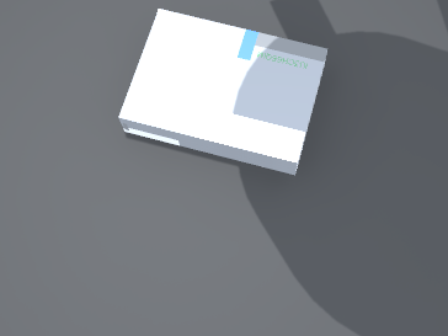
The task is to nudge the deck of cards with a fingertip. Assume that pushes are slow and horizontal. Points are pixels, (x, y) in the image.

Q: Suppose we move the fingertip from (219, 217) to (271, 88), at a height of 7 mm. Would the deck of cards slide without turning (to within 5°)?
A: No.

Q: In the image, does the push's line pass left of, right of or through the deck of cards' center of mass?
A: Right of it

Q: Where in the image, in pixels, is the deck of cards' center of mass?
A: (225, 90)

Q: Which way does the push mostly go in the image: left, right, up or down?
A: up
